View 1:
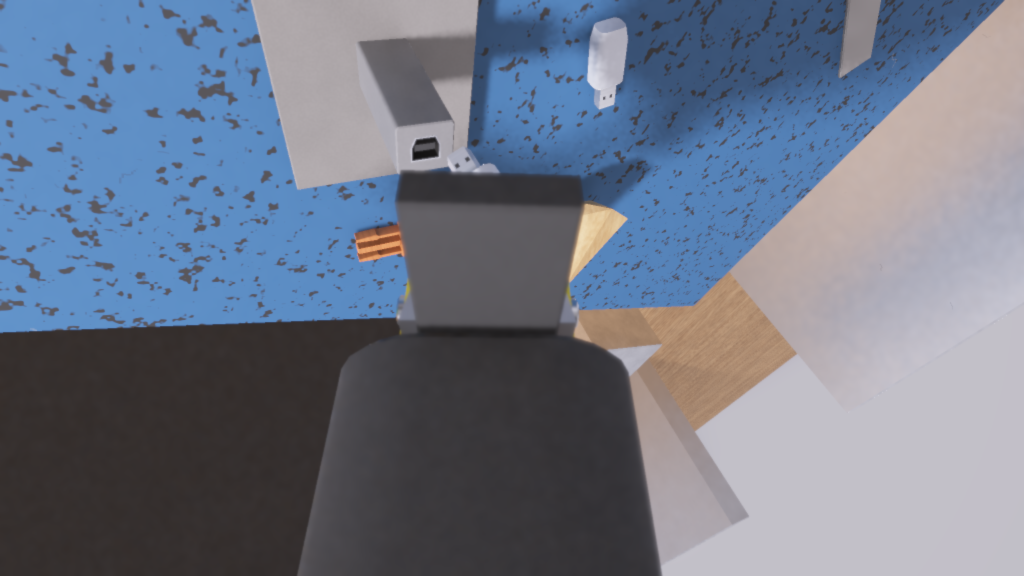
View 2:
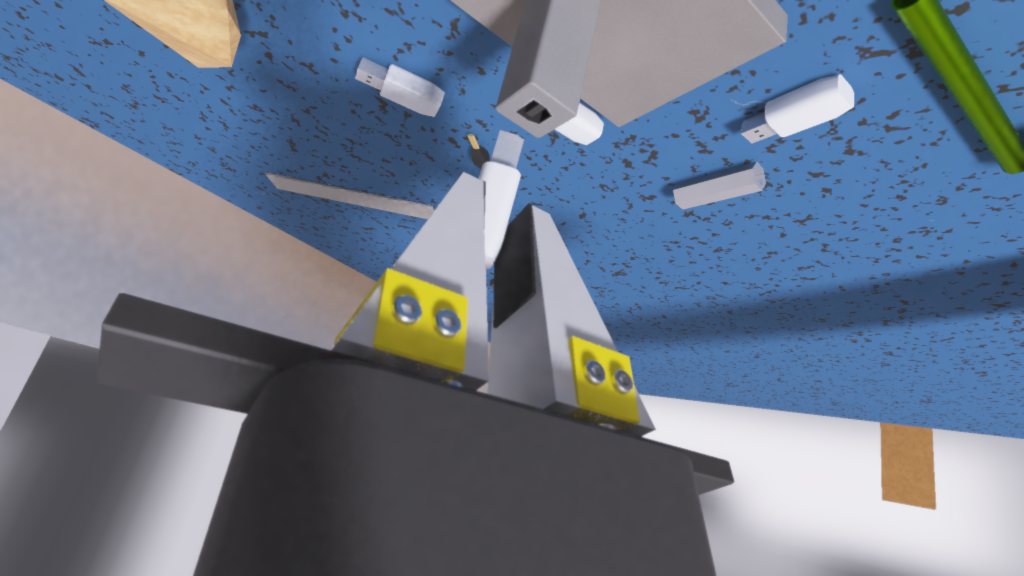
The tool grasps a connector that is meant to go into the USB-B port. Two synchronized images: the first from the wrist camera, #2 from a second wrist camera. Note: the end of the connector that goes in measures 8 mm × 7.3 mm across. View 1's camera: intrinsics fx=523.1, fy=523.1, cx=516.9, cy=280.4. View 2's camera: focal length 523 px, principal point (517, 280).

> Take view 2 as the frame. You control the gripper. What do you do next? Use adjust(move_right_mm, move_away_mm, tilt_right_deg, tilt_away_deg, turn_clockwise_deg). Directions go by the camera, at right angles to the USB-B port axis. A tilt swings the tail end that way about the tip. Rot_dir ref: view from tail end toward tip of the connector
adjust(4.8, -7.3, 1, -2, 29)
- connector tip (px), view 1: (459, 158)
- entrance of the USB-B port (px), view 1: (425, 148)
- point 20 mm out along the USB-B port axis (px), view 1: (447, 192)
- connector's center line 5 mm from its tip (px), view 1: (466, 168)
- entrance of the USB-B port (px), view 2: (535, 113)
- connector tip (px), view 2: (510, 140)
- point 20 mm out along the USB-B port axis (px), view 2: (520, 173)
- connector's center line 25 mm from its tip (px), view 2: (488, 216)
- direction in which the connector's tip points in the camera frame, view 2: [0.24, -0.92, 0.30]
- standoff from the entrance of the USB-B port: 5.9 mm
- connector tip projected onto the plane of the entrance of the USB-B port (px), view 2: (515, 123)
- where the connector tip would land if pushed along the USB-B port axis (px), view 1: (453, 146)

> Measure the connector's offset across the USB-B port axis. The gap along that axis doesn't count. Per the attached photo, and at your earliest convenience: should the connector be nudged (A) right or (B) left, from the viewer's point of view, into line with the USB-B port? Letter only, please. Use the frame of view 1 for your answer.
B

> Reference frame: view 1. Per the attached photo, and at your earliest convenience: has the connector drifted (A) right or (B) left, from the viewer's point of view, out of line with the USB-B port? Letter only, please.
A
